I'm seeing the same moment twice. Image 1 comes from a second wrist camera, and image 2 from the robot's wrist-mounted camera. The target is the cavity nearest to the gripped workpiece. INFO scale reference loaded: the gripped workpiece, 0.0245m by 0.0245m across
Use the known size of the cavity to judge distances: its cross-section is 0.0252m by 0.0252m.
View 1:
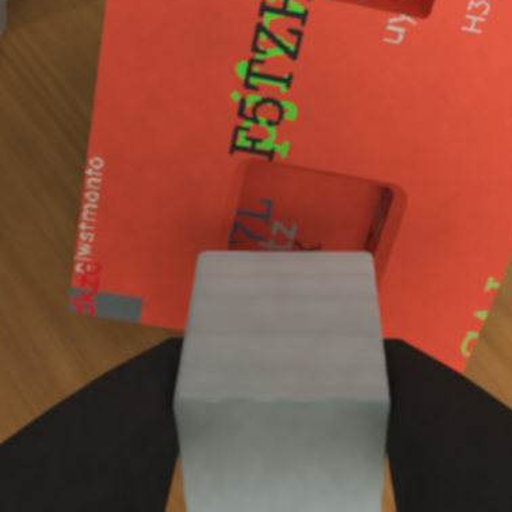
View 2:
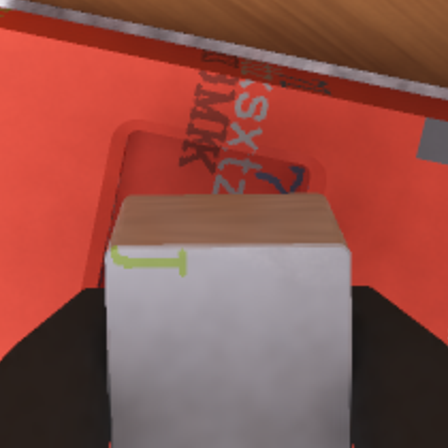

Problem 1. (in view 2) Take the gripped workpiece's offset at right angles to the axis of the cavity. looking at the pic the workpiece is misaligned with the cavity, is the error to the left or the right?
to the right
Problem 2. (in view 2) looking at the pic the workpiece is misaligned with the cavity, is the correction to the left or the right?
to the left
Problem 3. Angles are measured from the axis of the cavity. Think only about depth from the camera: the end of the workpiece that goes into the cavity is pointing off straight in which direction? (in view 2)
Away from the camera
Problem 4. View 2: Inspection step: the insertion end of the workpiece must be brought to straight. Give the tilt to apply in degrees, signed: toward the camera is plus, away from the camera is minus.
5°
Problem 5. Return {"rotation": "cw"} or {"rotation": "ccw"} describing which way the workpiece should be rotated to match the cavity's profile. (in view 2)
{"rotation": "cw"}
